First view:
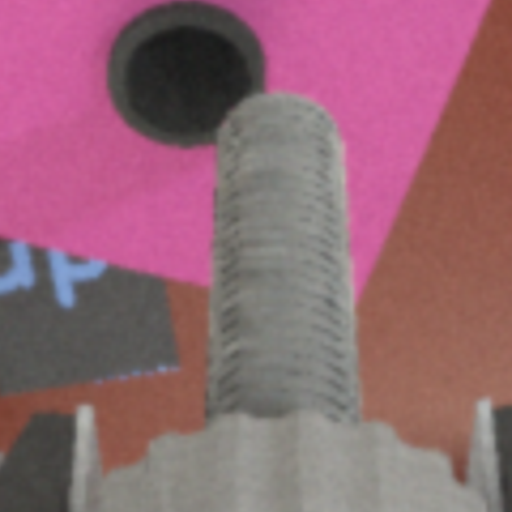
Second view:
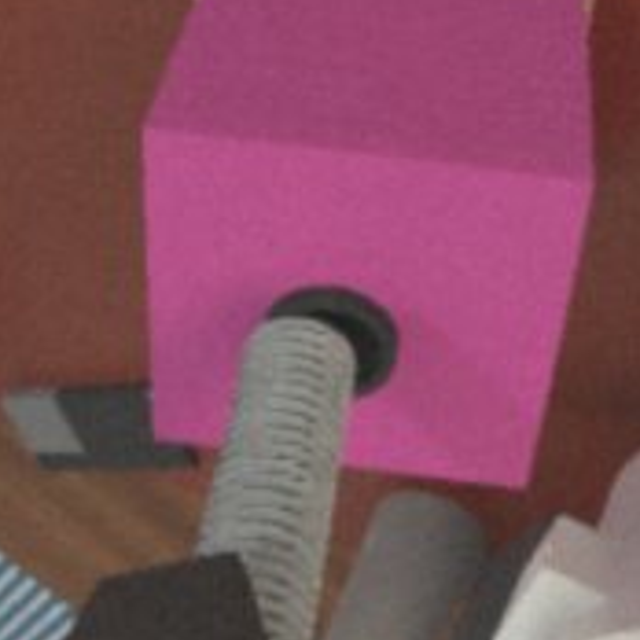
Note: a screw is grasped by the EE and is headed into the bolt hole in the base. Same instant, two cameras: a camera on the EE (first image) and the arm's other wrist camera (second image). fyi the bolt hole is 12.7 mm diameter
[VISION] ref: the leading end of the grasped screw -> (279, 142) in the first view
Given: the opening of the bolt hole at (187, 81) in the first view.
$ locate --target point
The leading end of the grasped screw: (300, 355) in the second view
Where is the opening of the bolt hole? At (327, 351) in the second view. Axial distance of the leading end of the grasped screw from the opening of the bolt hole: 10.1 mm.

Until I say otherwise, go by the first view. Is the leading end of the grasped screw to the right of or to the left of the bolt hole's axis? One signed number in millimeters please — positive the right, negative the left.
9
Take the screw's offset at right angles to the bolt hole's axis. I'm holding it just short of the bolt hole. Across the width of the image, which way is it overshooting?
To the right.
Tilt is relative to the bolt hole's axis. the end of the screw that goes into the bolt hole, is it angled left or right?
right
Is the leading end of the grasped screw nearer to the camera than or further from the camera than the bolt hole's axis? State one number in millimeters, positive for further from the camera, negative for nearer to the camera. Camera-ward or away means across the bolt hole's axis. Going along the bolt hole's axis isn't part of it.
1
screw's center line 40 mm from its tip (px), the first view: (283, 439)
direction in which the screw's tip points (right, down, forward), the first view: [-0.01, -0.48, 0.88]
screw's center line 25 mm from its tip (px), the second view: (262, 544)
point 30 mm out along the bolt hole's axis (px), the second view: (288, 557)
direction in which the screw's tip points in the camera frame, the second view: [0.17, -0.67, 0.72]
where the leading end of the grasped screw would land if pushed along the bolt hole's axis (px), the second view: (313, 292)
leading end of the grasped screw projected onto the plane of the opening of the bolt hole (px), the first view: (275, 85)
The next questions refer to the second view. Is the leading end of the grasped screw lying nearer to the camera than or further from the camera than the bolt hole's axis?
nearer
